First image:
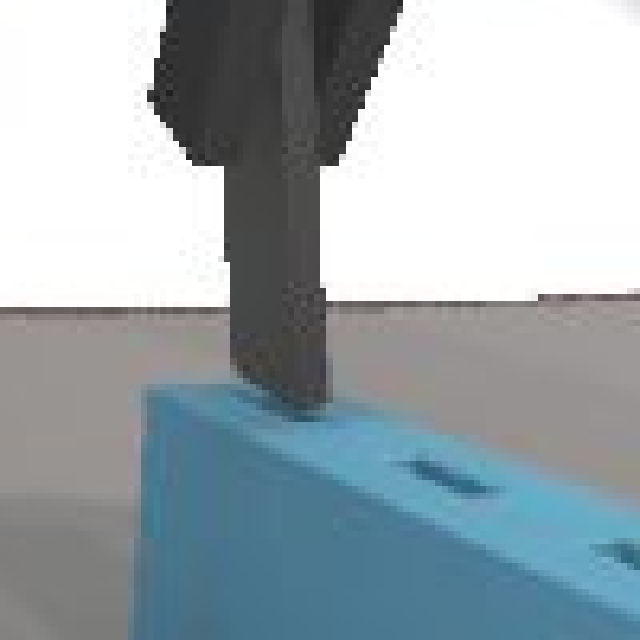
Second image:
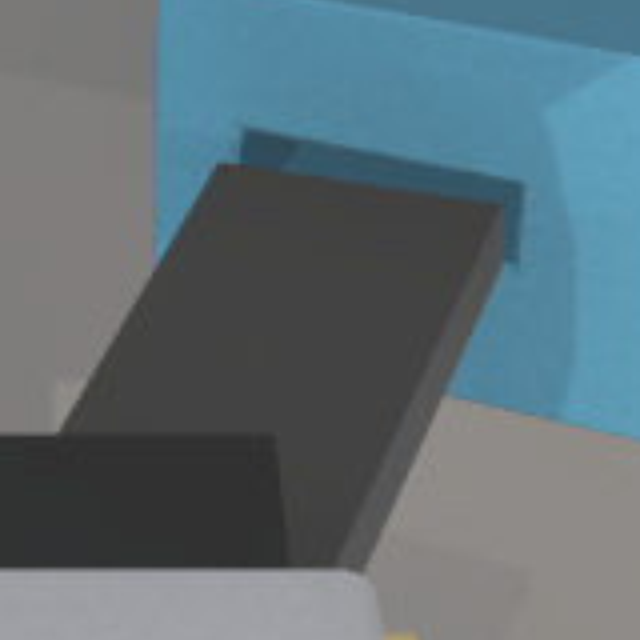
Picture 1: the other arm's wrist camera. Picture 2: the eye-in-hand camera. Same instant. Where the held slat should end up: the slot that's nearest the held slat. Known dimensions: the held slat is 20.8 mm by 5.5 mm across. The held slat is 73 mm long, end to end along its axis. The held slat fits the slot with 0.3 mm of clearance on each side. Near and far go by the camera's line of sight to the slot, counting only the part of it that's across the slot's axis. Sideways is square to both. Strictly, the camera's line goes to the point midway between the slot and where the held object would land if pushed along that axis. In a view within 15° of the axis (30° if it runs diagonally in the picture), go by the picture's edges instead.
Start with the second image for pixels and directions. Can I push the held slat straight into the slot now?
Not yet. Swing the held slat's rear end 11 deg left and 5 deg toward the camera, pivoting on its tip. Then push it straight in.
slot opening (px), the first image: (278, 404)
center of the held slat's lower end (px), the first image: (280, 388)
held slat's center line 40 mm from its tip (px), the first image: (265, 140)
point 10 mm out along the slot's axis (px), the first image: (282, 342)
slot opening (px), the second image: (372, 198)
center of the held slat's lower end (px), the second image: (359, 213)
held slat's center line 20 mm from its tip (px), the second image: (270, 385)
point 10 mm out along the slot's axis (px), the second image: (317, 254)
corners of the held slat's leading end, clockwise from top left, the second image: (219, 159), (503, 202), (501, 267), (223, 223)
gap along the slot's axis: 2.6 mm
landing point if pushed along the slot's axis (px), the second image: (373, 199)
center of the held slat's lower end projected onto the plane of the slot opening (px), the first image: (278, 405)
